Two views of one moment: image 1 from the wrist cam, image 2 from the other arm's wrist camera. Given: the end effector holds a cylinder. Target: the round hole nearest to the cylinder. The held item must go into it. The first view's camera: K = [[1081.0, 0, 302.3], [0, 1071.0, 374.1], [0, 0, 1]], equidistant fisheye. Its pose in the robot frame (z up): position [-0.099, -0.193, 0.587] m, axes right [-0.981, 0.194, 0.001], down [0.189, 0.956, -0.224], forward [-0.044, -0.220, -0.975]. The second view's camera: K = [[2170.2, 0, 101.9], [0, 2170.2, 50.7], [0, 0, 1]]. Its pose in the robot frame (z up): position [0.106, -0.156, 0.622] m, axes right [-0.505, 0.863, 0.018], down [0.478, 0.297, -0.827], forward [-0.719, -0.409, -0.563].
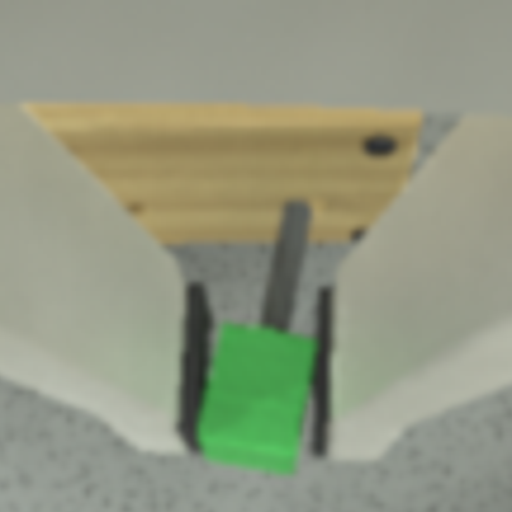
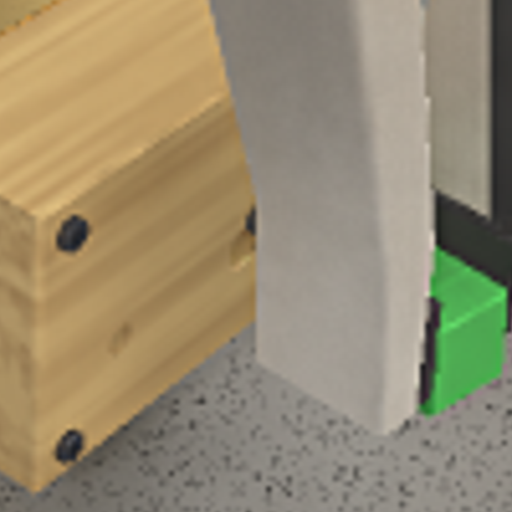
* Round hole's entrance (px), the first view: (307, 207)
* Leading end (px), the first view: (299, 205)
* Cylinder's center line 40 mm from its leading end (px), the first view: (248, 454)
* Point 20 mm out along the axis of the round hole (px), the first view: (307, 326)
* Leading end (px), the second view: (256, 217)
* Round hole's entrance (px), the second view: (244, 246)
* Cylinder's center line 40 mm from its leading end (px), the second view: (466, 353)
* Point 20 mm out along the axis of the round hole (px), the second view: (359, 308)
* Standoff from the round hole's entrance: 2.5 mm
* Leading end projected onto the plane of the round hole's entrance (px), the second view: (242, 209)
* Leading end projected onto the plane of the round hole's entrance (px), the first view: (299, 190)
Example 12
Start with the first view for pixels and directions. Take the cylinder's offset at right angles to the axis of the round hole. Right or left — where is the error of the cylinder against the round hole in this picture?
Left
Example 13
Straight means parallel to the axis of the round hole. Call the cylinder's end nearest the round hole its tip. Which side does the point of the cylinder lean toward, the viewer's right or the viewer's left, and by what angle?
The viewer's right, 10°
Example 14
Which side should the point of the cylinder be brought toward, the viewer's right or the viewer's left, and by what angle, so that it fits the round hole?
The viewer's left, 10°
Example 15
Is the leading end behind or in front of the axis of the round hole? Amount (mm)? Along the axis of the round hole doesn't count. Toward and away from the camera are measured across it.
In front, 7.4 mm
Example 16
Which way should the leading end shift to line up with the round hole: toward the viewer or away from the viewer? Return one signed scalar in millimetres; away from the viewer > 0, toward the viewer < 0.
7.4
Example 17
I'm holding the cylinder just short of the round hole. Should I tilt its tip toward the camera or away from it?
Toward the camera.
